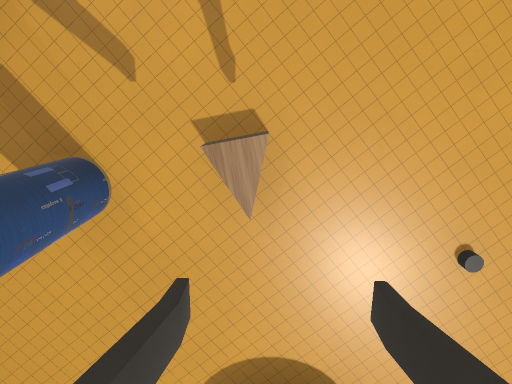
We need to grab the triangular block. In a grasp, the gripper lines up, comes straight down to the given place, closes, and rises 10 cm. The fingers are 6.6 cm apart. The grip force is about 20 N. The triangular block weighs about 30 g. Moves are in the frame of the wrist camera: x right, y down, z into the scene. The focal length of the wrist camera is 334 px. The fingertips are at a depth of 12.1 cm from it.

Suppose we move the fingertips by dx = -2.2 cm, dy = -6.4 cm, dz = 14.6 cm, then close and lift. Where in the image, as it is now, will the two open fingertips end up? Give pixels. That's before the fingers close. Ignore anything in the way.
[198, 159] and [281, 160]

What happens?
It's held firmly, and lifts cleanly.

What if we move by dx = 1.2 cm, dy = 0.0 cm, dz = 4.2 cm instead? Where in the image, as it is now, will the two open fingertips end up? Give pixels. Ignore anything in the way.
[231, 270] and [366, 272]

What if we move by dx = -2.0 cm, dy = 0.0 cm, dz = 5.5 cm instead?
[173, 264] and [298, 266]

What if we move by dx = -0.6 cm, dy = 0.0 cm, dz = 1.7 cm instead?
[182, 284] and [342, 287]

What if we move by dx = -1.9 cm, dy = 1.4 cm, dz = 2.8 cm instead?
[160, 308] and [307, 310]

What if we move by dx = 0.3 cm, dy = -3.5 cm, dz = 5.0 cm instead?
[215, 198] and [344, 200]

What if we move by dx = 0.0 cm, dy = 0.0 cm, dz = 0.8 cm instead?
[193, 291] and [364, 294]

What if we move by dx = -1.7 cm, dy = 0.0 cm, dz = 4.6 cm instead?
[173, 268] and [305, 271]

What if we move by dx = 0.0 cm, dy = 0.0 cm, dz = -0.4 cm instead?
[187, 301] and [375, 304]
